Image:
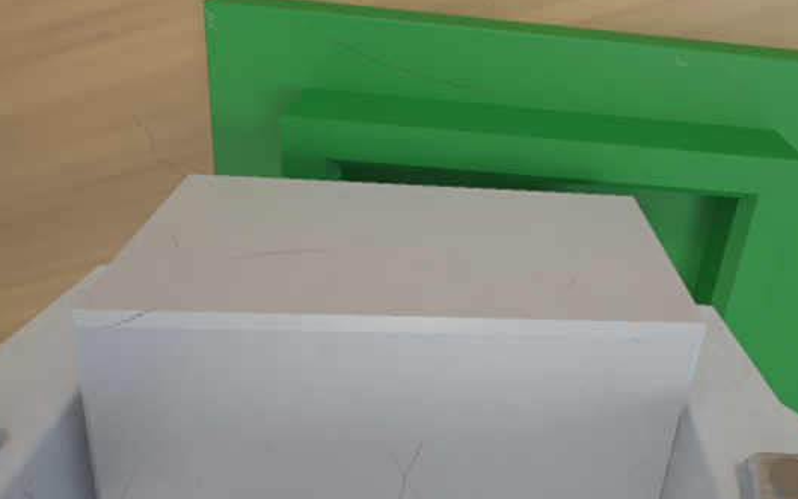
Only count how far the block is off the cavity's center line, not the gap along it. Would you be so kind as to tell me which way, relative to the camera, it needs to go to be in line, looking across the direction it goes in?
Away from the camera
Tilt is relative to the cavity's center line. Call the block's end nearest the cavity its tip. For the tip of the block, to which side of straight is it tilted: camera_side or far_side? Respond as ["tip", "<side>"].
["tip", "far_side"]
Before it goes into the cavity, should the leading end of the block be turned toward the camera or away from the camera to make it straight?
toward
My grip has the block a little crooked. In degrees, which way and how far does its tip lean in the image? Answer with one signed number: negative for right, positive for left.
4°
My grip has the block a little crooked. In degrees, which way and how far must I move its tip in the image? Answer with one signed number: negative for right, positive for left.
-4°
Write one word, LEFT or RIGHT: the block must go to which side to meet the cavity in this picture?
RIGHT
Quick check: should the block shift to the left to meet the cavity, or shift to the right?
It should shift to the right.
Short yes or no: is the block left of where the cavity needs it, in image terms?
Yes
